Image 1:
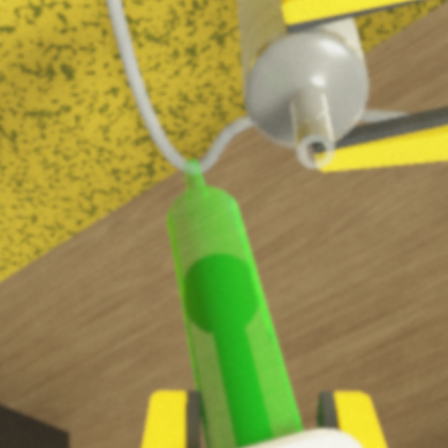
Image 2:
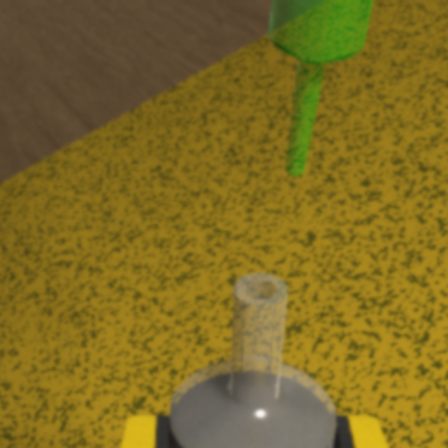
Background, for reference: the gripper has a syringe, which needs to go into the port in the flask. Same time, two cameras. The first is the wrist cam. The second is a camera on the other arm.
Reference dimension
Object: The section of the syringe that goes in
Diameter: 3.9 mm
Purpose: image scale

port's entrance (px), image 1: [315, 151]
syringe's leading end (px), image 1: [191, 165]
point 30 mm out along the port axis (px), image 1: [329, 234]
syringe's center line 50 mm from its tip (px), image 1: [222, 302]
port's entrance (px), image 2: [260, 289]
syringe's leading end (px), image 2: [294, 169]
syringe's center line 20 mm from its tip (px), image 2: [313, 51]
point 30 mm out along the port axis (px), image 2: [274, 85]
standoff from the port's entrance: 5 mm
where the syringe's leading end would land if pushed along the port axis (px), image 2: [292, 198]
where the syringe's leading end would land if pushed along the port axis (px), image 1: [191, 152]
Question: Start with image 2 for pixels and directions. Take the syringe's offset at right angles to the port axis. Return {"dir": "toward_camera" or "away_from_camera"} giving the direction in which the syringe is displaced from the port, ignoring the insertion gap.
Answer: {"dir": "away_from_camera"}
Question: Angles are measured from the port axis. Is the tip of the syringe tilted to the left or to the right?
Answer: The tip is tilted to the left.
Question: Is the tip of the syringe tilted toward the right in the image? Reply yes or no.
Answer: no
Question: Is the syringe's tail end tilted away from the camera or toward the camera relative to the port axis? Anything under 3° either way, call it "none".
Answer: toward
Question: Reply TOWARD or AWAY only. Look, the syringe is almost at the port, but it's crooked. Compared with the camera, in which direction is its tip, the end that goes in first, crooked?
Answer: AWAY
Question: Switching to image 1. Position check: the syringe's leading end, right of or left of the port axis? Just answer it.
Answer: left
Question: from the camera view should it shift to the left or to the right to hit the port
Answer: to the right
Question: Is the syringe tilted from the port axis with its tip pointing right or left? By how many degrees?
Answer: left, 7°
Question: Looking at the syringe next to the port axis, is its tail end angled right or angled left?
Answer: right
